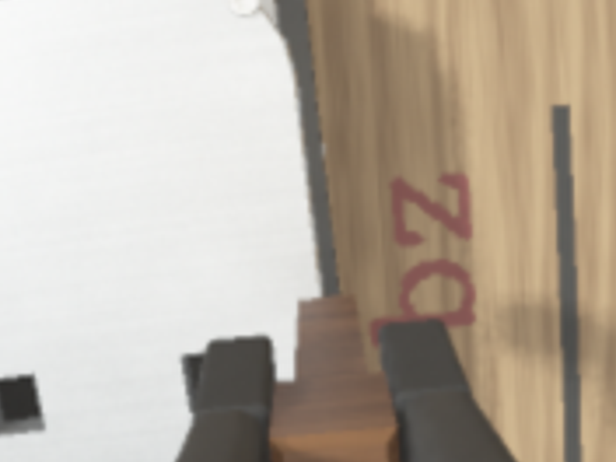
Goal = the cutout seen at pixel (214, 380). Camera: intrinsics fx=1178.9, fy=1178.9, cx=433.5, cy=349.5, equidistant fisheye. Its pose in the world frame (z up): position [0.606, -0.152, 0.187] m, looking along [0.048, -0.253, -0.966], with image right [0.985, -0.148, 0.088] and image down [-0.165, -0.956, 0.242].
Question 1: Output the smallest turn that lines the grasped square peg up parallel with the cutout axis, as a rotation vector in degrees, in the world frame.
[-1, -1, 0]

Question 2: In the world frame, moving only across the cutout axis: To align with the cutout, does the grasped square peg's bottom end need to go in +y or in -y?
-y

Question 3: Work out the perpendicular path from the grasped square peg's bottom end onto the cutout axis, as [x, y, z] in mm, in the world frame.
[-16.8, -6.5, 0.0]

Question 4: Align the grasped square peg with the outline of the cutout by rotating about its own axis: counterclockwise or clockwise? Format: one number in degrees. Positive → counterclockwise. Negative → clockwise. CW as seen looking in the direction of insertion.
2.2

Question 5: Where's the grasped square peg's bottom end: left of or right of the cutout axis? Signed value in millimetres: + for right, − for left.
16

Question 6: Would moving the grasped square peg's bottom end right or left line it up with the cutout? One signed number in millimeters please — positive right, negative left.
-16

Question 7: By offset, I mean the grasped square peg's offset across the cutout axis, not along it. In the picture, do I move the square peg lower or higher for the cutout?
Move it lower in the picture.

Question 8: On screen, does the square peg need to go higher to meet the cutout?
No

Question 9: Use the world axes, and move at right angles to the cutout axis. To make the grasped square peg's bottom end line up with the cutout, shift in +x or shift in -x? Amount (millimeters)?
17 mm -x

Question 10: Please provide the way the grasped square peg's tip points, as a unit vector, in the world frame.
[-0.01, 0.02, -1.00]
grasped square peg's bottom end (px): (328, 325)
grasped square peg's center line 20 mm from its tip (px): (331, 367)
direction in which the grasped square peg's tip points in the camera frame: [-0.10, -0.26, 0.96]
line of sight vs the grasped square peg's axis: 13.7°
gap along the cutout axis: 7 mm
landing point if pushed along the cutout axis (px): (328, 313)
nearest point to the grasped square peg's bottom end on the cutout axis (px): (209, 394)
